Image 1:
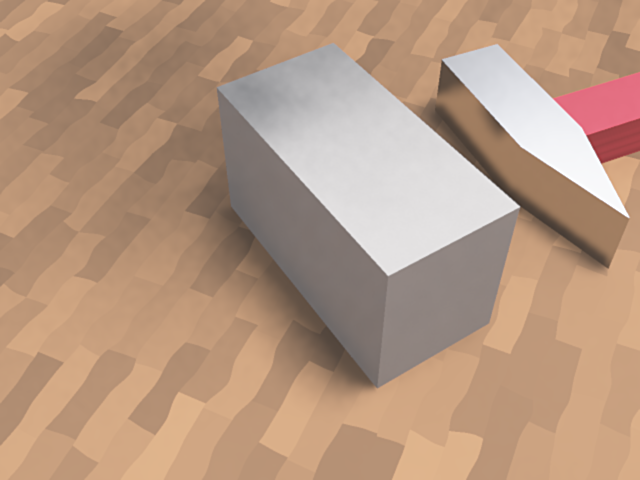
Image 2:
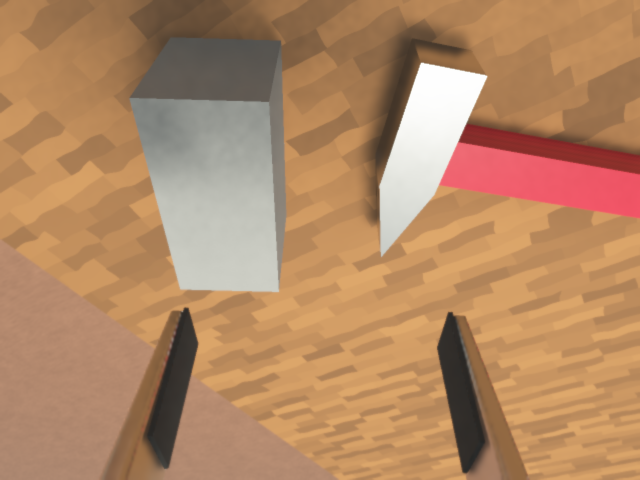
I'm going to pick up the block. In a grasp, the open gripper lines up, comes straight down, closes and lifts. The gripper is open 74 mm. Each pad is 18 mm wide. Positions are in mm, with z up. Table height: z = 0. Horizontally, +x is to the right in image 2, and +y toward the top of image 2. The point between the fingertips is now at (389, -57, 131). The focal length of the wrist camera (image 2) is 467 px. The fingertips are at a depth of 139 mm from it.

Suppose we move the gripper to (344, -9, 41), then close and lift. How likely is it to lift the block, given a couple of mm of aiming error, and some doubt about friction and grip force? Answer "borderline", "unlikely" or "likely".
borderline

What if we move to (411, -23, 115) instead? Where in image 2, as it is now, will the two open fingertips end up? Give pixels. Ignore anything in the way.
(264, 205) and (532, 209)

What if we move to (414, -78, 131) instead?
(283, 366) and (508, 370)
